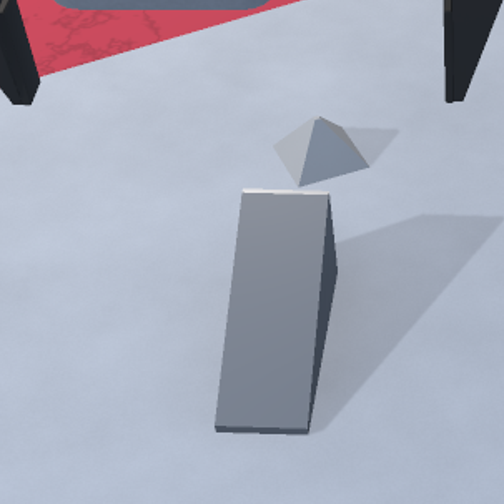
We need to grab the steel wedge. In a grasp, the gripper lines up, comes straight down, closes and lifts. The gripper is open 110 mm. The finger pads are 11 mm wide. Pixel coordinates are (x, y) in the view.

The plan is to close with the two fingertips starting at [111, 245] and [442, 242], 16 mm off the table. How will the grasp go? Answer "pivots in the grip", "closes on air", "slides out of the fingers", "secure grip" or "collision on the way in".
secure grip
